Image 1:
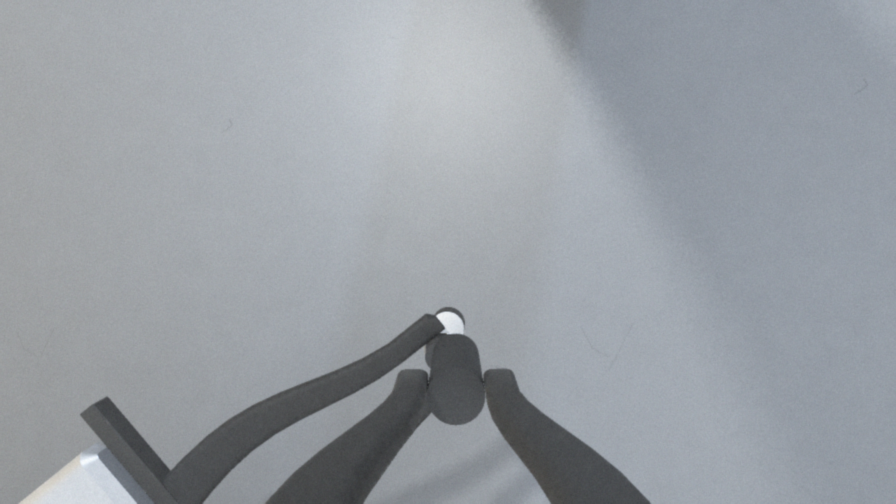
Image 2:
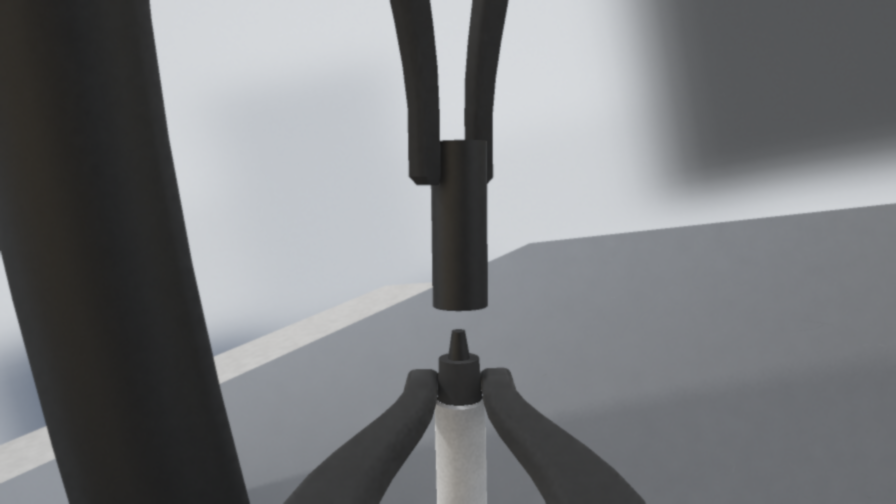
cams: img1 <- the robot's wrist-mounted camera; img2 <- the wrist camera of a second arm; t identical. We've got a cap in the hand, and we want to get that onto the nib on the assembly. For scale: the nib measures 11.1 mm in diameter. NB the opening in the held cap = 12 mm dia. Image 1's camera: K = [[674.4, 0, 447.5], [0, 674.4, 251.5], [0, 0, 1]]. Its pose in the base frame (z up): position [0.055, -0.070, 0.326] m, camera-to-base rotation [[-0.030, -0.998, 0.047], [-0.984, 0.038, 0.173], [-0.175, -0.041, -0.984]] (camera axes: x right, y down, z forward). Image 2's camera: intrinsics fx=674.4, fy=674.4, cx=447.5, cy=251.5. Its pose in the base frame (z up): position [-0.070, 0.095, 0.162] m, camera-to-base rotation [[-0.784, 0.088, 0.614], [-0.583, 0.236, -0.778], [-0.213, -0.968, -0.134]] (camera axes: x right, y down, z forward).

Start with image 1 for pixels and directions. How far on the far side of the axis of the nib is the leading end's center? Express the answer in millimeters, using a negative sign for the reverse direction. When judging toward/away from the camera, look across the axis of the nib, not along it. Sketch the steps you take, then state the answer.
Image 1: leading end at [455, 356], nib at [439, 362]
Image 2: leading end at [460, 306], nib at [458, 330]
Let g be the gap along the axis, d the offset away from image 1's camera, and s the offset to the right in image 1
s ≈ 4.6 mm
In image 1 it looks -3.1 mm out along the axis: 0.27 g + 0.96 d - 0.04 s = -3.1
In image 2 it looks 6.0 mm out along the axis: 0.97 g - 0.19 d + 0.16 s = 6.0
Solving: g = 4.6 mm, d = -4.3 mm
Final answer: -4.3
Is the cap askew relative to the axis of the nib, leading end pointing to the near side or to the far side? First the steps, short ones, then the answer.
Leading end at [455, 356]
30 mm back along its center line: [455, 383]
If it were straight, that would be at [451, 386]
The difference has a component of 3.2 px to the near side
At about 3.79 px/mm, that's 3.2 / 3.79 = 0.8 mm
Its tail end leans asin(0.8 / 30) = 2° that way, so its leading end points to the far side
Final answer: far side
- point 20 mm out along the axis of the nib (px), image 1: [434, 382]
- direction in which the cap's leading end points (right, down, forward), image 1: [0.01, -0.08, 1.00]
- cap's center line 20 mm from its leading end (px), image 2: [459, 227]
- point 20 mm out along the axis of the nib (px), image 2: [456, 249]
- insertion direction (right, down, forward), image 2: [0.02, 0.99, 0.13]
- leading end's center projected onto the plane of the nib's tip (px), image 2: [460, 324]
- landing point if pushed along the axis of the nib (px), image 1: [456, 352]
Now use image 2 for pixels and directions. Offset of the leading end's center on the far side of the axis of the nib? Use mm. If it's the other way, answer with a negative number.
6.3
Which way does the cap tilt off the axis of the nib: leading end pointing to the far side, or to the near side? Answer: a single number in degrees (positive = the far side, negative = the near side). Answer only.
-3
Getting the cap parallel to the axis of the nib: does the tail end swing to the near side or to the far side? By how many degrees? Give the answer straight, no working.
near side, 3 degrees
